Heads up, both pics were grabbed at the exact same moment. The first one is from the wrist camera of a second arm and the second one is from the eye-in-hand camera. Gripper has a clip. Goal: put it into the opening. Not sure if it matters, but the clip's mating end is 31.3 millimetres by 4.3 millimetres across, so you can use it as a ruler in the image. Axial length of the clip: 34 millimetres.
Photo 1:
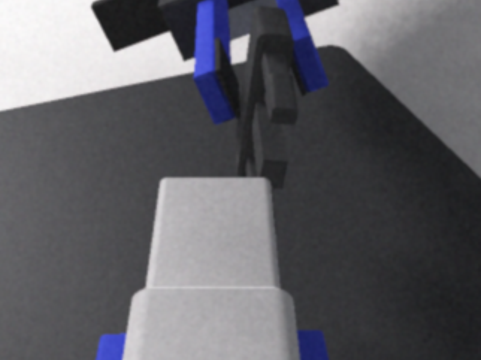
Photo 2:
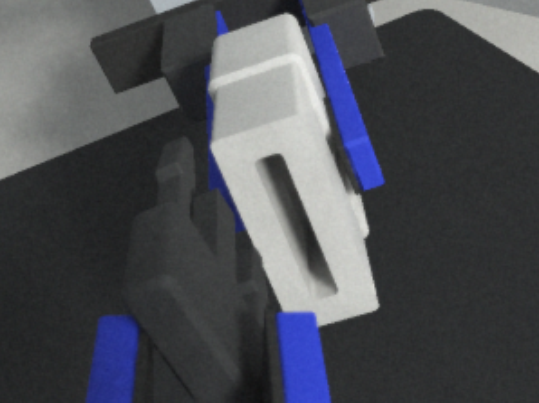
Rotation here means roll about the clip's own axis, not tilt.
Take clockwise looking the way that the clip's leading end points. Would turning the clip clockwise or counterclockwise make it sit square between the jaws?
Clockwise
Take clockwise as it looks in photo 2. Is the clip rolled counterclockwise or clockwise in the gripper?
Counterclockwise
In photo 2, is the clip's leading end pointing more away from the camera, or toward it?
Away
